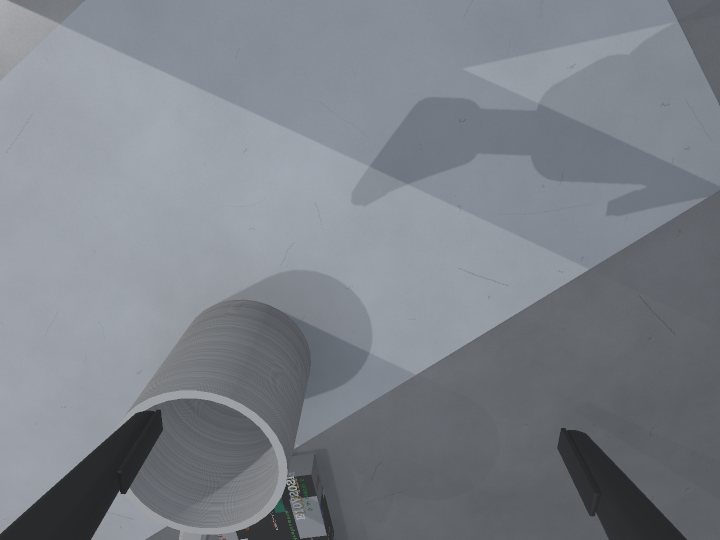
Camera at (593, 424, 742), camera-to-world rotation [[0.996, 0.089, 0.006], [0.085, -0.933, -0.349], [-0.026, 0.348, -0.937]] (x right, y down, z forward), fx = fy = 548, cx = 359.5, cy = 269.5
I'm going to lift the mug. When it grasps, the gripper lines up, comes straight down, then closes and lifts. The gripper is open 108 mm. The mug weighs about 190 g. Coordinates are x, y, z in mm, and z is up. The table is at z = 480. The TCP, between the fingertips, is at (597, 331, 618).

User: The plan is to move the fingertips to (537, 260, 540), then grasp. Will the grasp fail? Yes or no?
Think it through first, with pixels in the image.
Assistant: Open fingertips: (97, 437) and (337, 448)
Their height above the table: 60 mm
Way in: clear.
The fingers overlap it by 26 mm from their tips.
Width at the pads: 68 mm
Once gripped, the pads press on it about 10° from head-on.
Weight: about 190 g
Center of mass: (227, 408), 3 mm horizontally from the middle of where it's gripped
The pads can hold that.
Answer: No
